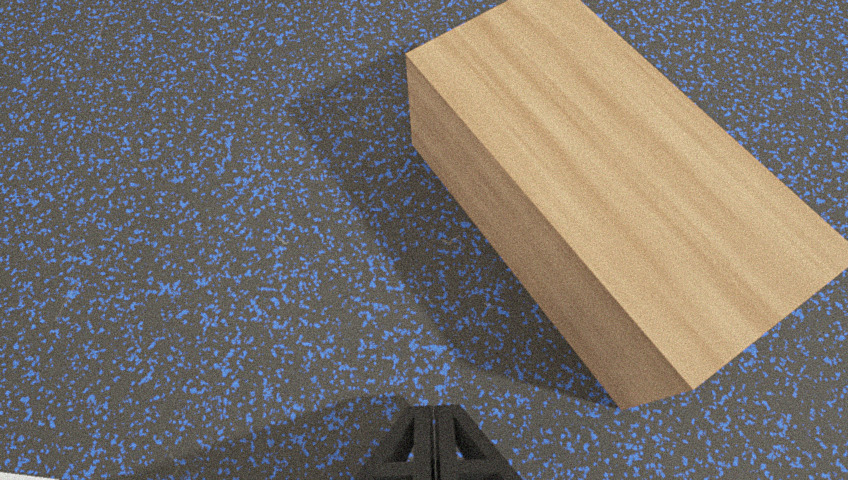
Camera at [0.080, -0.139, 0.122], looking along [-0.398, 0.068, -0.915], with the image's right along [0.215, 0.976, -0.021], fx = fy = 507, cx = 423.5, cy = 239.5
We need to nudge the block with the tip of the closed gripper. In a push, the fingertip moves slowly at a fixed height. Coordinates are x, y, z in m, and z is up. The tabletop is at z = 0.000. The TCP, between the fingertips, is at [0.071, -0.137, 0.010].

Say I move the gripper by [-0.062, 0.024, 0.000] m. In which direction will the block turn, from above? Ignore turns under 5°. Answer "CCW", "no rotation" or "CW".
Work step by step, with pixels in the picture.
The push goes from [433, 416] to [469, 149].
In the picture, it goes mostly up.
The center of mass is at [586, 187]. Projected to the push's height, it's at [578, 202].
The push's line passes left of the center of mass.
Pushing up, left of the center of mass, turns it clockwise.
Answer: CW

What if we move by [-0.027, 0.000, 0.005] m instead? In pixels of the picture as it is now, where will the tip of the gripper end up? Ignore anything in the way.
[406, 287]

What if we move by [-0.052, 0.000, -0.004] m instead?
[388, 209]

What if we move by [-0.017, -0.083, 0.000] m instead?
[29, 425]

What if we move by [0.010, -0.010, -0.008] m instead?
[396, 479]
